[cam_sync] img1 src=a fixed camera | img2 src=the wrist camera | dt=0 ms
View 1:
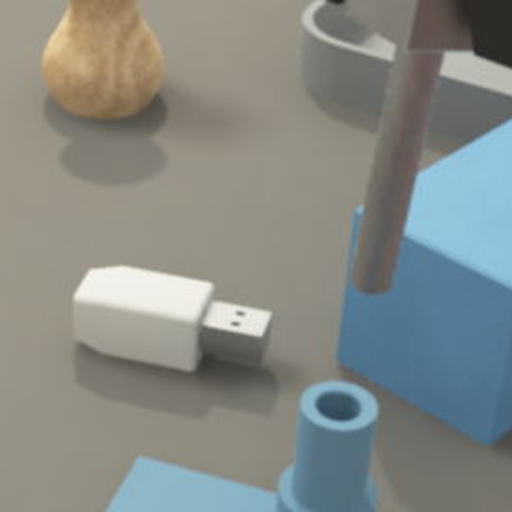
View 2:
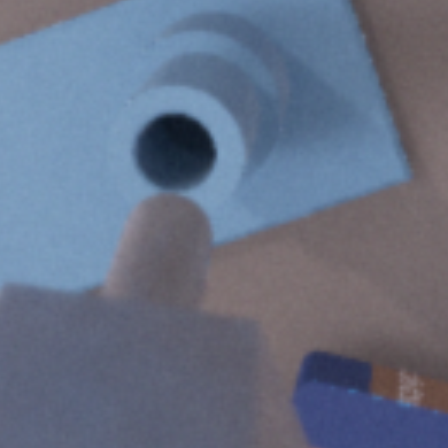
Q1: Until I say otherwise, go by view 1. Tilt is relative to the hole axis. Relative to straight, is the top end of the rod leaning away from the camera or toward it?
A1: It leans 2 degrees toward the camera.

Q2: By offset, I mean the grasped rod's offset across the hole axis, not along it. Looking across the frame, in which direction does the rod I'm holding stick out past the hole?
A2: To the right.

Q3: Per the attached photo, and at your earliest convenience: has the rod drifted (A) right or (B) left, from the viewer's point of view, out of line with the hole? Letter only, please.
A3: A

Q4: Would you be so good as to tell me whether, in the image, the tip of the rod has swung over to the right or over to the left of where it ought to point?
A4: It has swung 4° over to the left.

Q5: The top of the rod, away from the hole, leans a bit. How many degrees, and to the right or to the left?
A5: 4° to the right

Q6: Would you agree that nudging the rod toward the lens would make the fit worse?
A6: Yes

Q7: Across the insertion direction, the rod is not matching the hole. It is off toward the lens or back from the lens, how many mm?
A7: Toward the lens, 2 mm.
